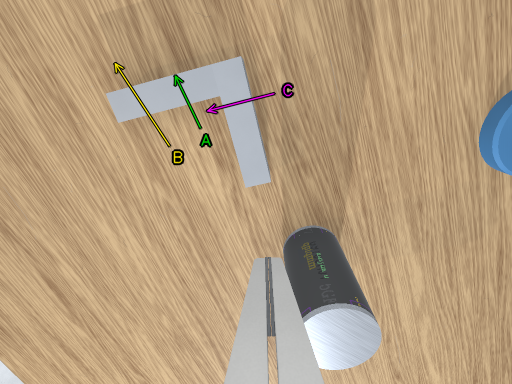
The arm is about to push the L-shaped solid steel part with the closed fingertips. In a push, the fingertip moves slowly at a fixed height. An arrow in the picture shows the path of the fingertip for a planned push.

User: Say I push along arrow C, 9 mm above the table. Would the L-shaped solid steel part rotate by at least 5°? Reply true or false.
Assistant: false
